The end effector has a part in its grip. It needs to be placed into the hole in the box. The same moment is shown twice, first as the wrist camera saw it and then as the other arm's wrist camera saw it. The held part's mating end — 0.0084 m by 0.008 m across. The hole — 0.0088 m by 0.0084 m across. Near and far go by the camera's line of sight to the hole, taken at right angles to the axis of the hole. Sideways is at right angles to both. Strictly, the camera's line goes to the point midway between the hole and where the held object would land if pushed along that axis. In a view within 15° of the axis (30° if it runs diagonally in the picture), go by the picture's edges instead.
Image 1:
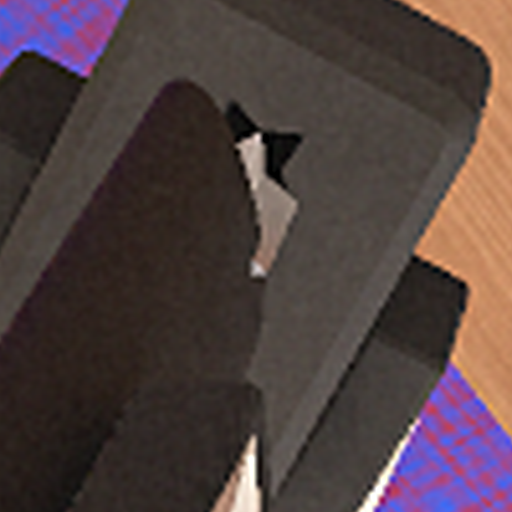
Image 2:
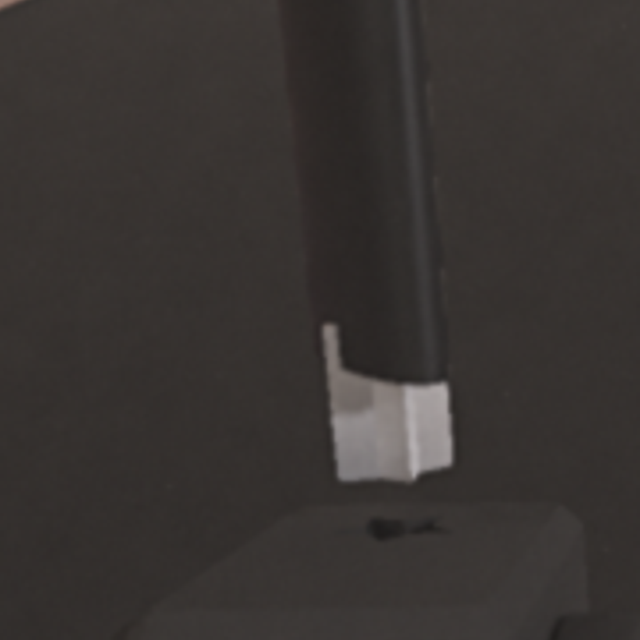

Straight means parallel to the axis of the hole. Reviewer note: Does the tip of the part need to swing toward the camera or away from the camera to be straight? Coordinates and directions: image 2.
The tip needs to swing 5° toward the camera.
